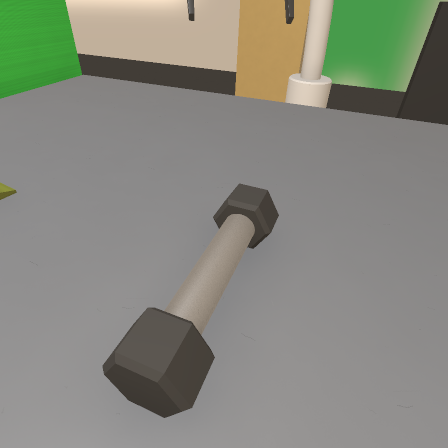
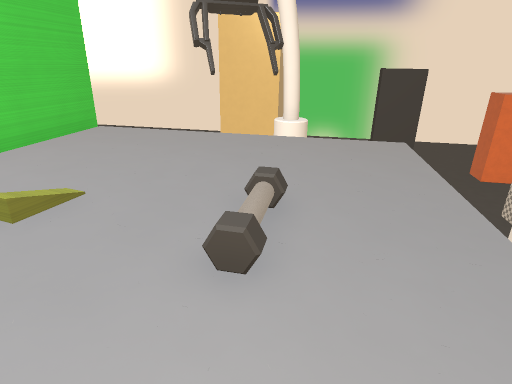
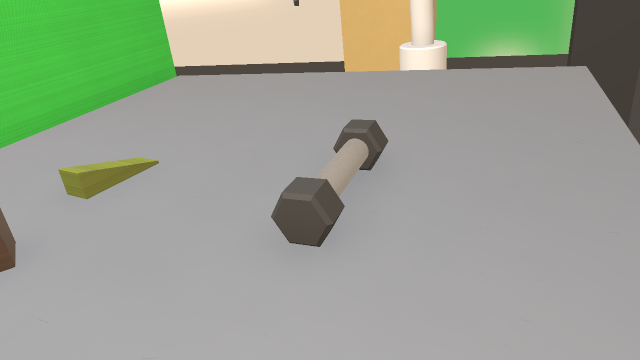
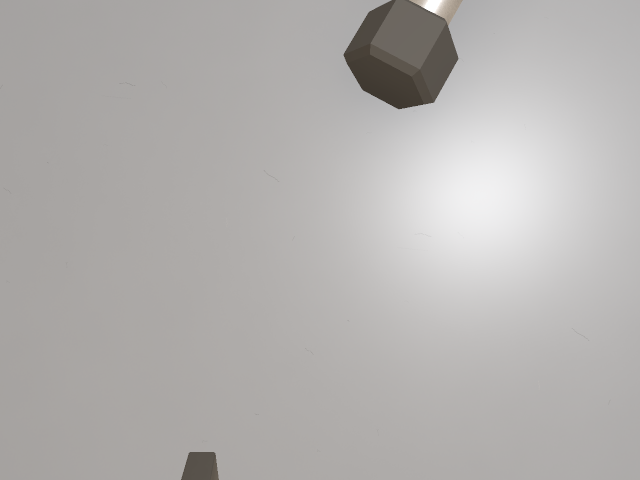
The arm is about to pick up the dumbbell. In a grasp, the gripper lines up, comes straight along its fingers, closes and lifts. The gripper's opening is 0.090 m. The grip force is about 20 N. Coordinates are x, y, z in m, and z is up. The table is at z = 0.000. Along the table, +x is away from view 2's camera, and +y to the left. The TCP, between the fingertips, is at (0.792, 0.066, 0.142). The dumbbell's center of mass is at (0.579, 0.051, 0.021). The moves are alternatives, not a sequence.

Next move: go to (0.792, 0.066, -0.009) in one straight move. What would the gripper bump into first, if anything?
The table

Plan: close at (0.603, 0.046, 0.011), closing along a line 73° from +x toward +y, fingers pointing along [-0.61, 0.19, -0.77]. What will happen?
It's held firmly, and lifts cleanly.

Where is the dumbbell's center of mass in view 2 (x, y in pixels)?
(253, 209)
